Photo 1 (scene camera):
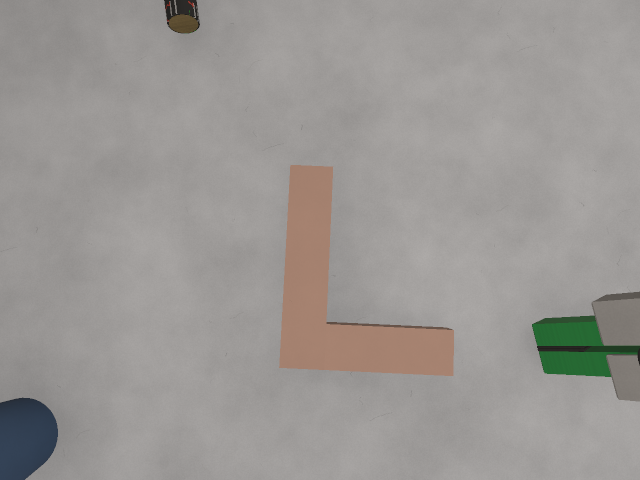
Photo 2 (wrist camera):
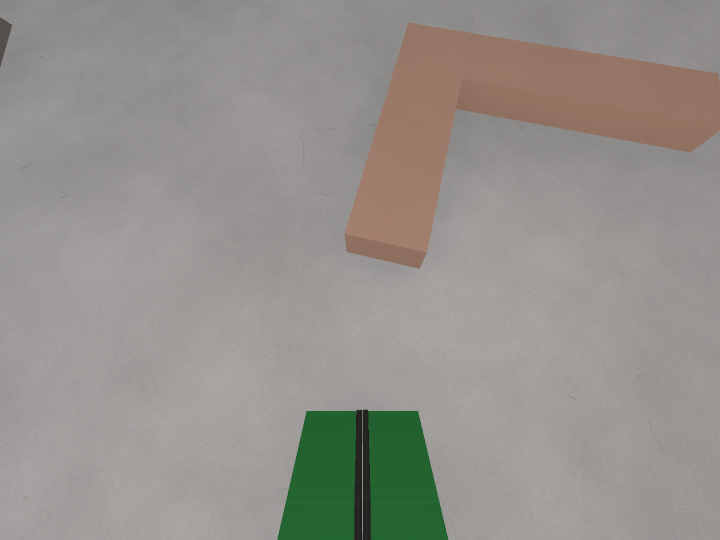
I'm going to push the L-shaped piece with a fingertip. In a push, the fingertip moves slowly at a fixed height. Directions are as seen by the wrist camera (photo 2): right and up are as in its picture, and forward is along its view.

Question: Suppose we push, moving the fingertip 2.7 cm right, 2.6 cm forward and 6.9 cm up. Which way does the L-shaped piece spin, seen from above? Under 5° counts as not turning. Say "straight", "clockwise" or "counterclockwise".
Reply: straight
